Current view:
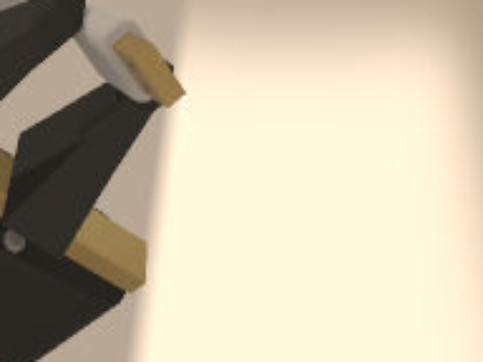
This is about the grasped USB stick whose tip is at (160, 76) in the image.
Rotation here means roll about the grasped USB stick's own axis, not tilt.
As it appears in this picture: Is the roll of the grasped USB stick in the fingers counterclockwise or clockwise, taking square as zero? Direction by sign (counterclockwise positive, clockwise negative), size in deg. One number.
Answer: -17
